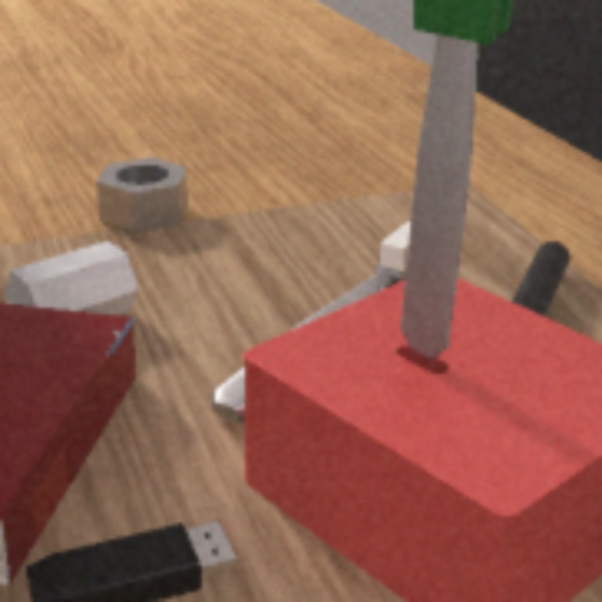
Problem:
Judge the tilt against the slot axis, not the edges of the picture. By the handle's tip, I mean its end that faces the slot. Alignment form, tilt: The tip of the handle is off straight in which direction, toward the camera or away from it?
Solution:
The tip is off straight by 2° away from the camera.

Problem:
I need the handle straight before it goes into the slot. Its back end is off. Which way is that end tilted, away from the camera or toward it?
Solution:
Toward the camera.

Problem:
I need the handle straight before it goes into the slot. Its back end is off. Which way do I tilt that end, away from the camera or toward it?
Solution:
Away from the camera.

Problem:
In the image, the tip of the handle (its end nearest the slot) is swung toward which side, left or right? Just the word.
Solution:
left

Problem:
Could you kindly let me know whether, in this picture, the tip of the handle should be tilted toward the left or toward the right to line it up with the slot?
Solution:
The tip should be tilted toward the right.
